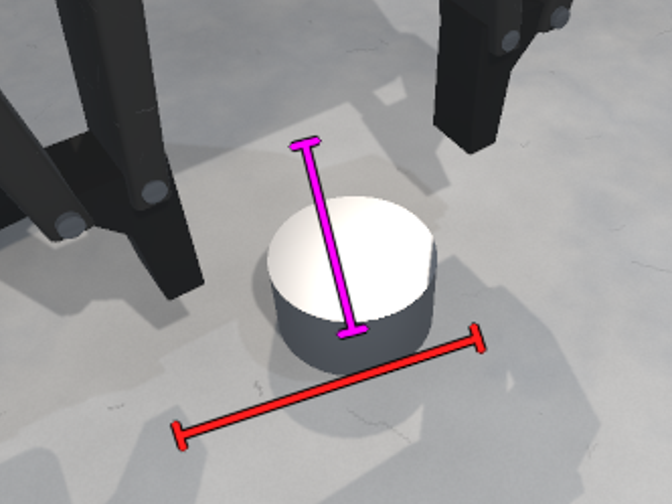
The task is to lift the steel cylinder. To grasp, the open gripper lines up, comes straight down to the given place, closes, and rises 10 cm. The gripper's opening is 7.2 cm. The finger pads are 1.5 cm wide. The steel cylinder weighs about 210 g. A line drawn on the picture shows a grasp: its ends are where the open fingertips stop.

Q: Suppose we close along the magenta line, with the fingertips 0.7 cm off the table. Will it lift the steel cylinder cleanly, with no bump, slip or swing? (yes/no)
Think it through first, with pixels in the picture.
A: Open fingertips: (304, 143) and (352, 331)
Way in: a finger hits the steel cylinder at (331, 322).
Answer: no
